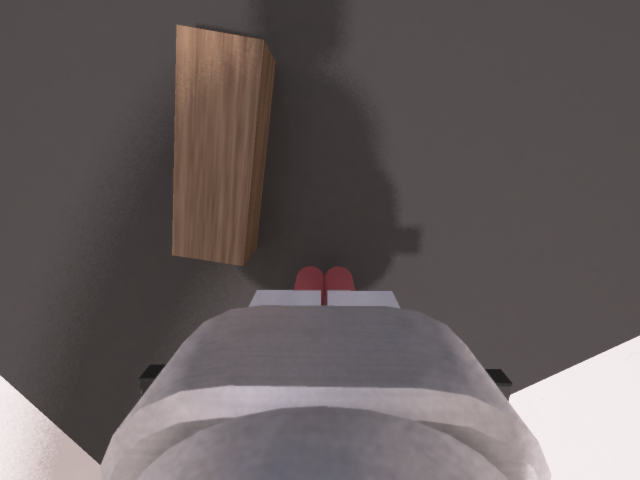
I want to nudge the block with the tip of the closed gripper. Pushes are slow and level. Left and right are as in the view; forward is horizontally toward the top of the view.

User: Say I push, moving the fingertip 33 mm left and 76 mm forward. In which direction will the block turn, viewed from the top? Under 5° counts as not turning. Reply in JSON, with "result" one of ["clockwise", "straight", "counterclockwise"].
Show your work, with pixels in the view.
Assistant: The push goes from [324, 290] to [240, 107].
In the view, it goes mostly up.
The center of mass is at [224, 158].
The push's line passes right of the center of mass.
Pushing up, right of the center of mass, turns it counterclockwise.
Answer: {"result": "counterclockwise"}
